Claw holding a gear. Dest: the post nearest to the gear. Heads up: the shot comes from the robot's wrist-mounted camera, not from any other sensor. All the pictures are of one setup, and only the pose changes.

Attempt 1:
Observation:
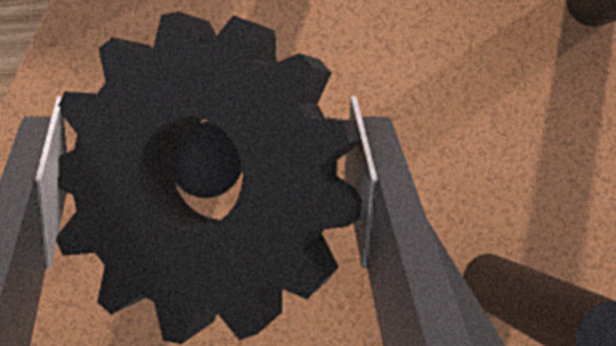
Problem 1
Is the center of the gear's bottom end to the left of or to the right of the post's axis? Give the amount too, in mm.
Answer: right, 2.1 mm
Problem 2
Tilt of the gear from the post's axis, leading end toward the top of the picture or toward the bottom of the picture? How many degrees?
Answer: up, 2°
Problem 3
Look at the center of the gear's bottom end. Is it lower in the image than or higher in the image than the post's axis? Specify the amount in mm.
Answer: lower, 1.0 mm
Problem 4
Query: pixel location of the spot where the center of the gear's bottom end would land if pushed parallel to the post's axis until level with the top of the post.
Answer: [218, 166]

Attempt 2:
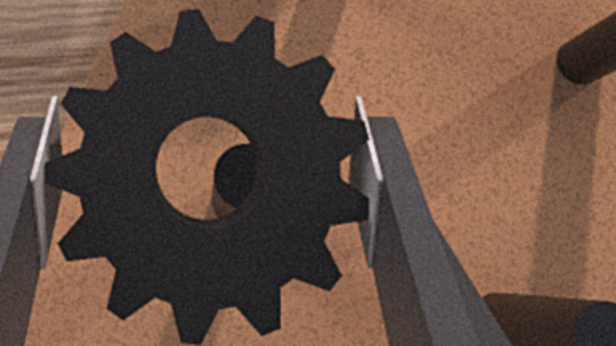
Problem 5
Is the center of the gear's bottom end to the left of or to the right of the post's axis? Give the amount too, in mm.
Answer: left, 7.2 mm
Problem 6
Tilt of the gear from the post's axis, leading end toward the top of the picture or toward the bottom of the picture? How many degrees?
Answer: up, 8°
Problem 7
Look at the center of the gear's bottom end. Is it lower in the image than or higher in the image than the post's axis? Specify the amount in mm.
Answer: lower, 2.0 mm
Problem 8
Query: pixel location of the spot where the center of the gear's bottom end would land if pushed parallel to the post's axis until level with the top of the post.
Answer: [206, 187]

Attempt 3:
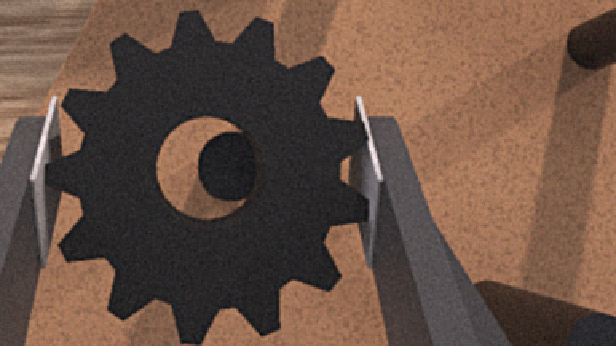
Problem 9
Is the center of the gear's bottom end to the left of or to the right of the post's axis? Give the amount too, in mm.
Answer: left, 4.4 mm
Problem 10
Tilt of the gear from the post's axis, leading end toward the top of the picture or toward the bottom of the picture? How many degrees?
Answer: up, 5°
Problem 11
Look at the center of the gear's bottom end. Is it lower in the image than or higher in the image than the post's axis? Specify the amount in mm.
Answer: lower, 1.0 mm
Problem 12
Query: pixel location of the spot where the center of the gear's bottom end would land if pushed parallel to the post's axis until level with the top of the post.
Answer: [206, 172]

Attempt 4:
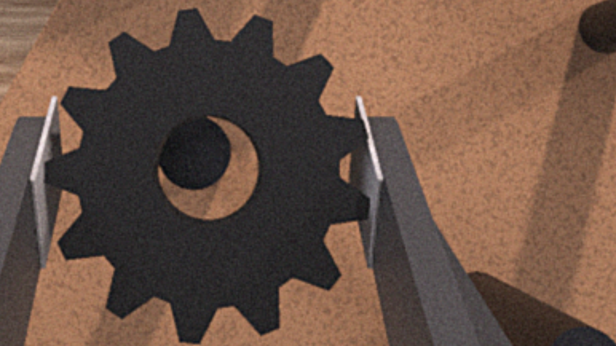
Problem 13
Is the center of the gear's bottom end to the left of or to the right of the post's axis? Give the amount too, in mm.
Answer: right, 2.7 mm
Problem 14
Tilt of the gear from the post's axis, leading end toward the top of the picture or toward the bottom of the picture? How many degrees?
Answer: 0°
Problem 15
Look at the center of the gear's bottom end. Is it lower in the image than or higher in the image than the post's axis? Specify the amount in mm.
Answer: lower, 2.1 mm
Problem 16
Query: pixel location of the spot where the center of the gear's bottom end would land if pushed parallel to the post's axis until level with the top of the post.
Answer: [210, 165]

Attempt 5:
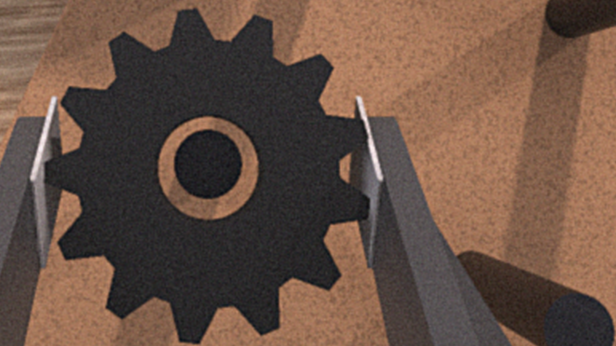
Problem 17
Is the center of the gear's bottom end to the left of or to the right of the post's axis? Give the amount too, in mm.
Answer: 0.0 mm
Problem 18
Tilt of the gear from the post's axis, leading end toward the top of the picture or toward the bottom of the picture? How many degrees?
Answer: 0°
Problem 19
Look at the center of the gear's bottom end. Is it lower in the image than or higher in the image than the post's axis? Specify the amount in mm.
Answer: 0.0 mm
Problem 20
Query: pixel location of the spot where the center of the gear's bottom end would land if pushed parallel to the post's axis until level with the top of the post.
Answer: [207, 164]

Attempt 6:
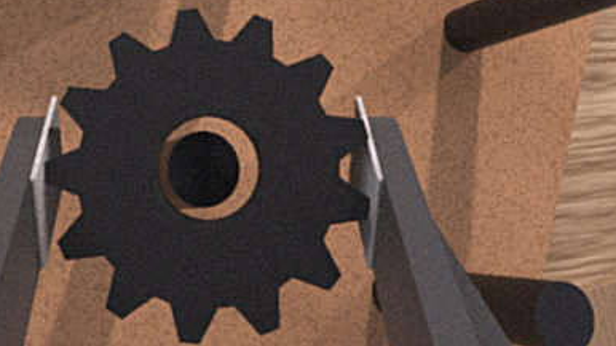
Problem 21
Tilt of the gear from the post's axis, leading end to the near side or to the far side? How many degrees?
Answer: far side, 17°
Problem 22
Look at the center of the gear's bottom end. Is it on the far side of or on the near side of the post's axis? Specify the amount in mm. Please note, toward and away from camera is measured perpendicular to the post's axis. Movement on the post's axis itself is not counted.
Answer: near side, 2.2 mm
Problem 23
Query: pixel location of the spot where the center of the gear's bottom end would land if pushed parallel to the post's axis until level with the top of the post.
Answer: [191, 171]

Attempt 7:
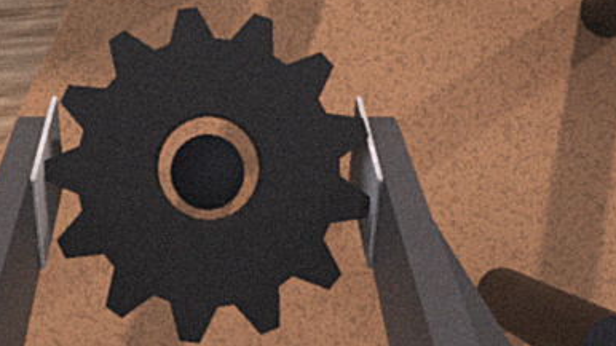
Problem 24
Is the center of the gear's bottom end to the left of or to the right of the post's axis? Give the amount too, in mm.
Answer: right, 0.6 mm
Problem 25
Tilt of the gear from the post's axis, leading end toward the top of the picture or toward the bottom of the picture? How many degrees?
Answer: 0°
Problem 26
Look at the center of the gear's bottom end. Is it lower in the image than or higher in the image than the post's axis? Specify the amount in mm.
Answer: higher, 0.8 mm
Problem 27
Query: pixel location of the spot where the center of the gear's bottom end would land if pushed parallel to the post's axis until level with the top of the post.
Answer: [211, 166]

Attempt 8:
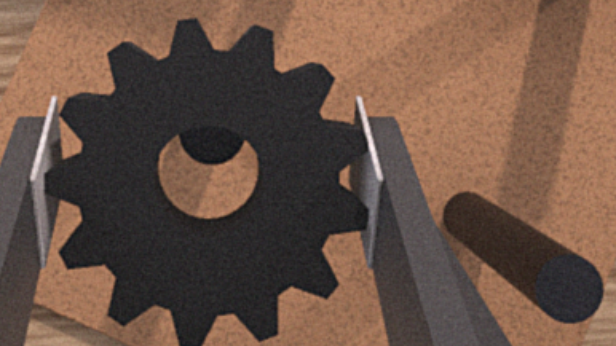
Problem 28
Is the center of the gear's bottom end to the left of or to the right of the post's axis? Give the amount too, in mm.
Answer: left, 0.7 mm
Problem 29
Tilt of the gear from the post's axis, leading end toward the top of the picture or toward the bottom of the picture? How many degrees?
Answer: down, 1°
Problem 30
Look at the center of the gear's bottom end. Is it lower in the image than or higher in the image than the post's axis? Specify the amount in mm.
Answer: lower, 2.5 mm
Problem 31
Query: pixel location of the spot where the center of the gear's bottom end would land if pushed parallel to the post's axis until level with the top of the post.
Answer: [208, 145]
